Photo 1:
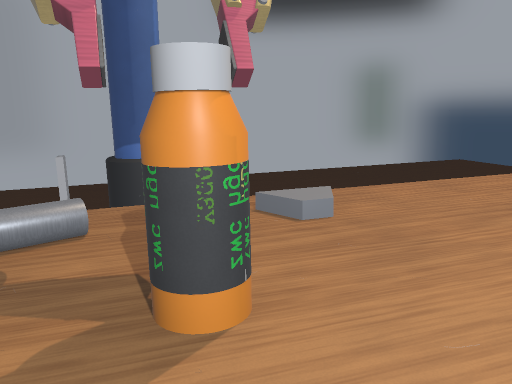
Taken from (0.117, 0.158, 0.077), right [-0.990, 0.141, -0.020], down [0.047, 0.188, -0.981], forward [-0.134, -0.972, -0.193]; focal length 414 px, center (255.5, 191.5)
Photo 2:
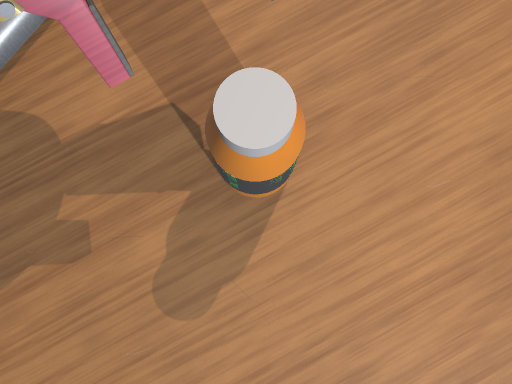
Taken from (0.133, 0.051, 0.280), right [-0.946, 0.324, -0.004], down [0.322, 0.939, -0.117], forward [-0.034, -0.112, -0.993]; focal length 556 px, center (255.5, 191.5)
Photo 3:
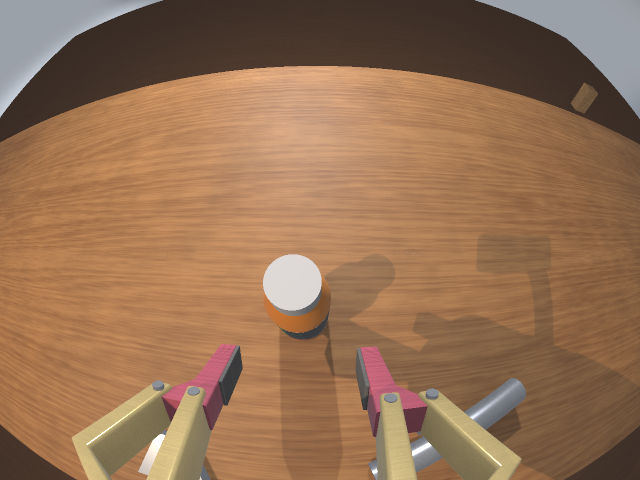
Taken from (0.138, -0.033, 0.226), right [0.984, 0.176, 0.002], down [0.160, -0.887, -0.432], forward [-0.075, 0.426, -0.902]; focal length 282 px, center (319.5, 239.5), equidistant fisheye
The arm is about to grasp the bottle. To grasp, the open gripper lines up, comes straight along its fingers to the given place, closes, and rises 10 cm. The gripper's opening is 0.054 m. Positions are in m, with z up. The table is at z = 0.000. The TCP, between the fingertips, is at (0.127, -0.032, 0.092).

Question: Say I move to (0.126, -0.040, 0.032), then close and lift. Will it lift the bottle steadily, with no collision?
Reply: No.

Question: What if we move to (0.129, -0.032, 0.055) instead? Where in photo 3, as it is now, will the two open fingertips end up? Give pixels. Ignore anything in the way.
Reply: (260, 360) and (351, 361)

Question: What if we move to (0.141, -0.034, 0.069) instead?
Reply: (275, 367) and (374, 366)

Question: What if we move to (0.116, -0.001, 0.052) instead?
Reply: (252, 308) and (337, 309)

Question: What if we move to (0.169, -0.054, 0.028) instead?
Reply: (320, 402) and (398, 398)
